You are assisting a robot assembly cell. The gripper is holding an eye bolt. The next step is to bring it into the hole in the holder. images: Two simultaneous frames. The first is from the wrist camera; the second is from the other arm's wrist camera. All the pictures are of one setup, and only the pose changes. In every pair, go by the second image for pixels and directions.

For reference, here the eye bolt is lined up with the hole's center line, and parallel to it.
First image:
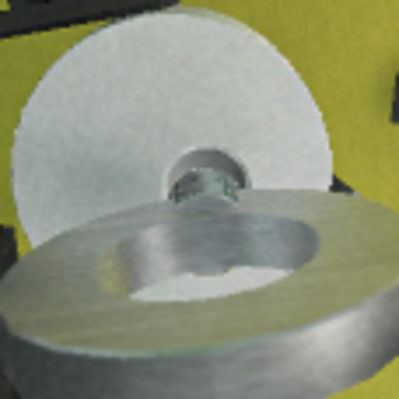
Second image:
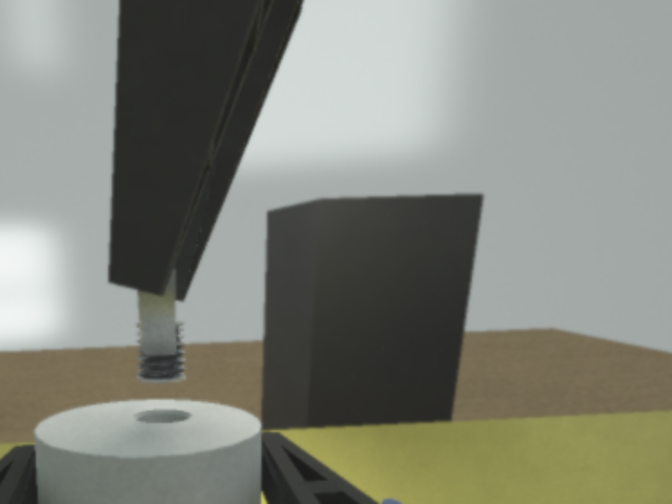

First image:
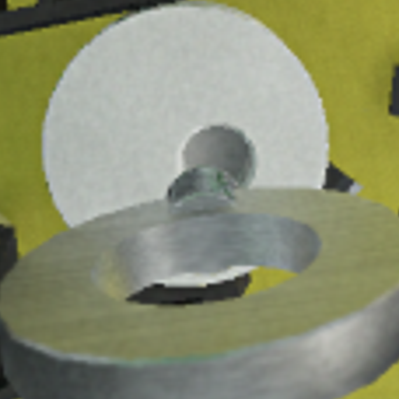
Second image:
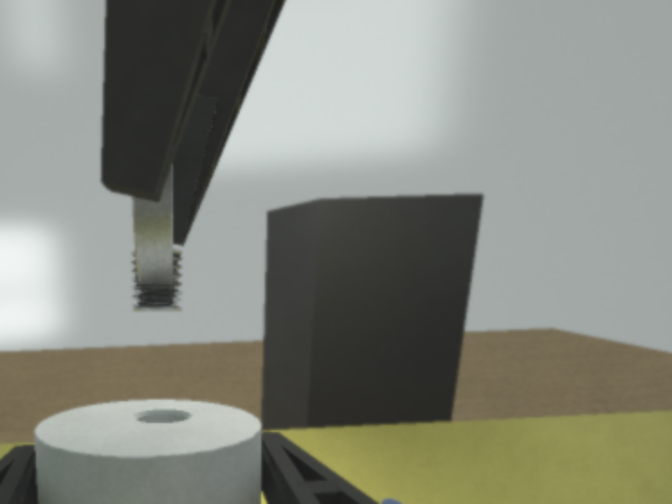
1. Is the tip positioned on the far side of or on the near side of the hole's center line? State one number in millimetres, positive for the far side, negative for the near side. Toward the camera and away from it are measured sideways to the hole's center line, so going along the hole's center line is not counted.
-2.0

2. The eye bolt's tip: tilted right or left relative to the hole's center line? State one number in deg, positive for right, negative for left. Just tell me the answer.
-1.3

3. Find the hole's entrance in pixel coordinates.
(162, 415)

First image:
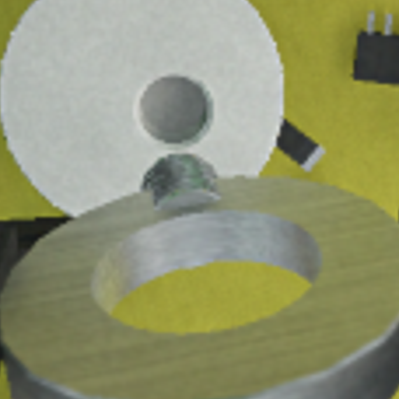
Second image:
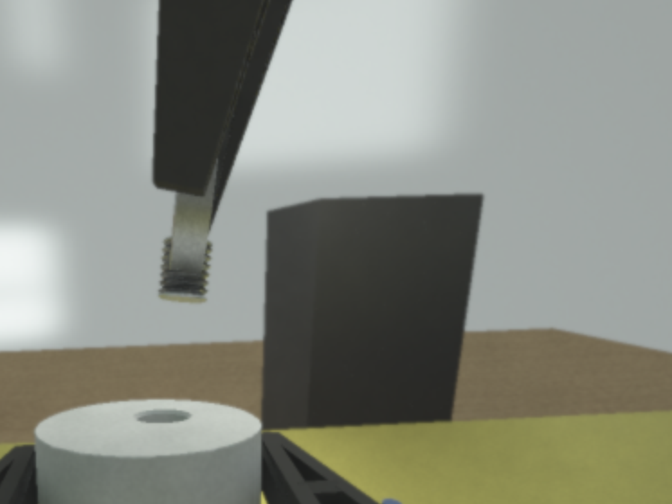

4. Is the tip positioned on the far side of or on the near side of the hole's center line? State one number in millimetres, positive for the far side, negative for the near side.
-0.1

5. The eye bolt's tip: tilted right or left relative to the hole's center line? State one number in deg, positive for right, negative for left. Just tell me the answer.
-6.8

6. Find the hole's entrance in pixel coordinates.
(162, 415)

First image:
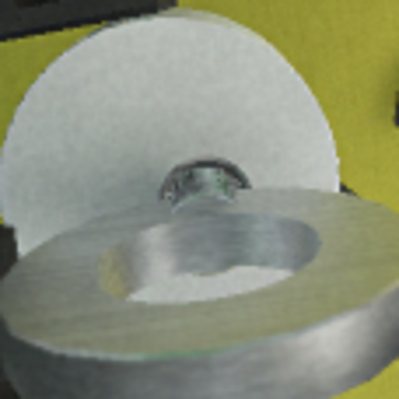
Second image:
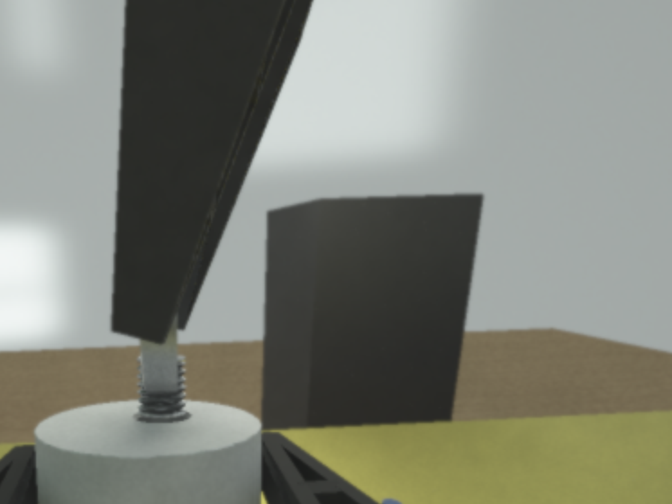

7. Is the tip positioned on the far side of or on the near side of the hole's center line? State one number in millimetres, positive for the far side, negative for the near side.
0.0

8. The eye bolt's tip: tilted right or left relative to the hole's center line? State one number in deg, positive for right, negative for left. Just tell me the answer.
-0.5

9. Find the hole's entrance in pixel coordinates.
(162, 415)
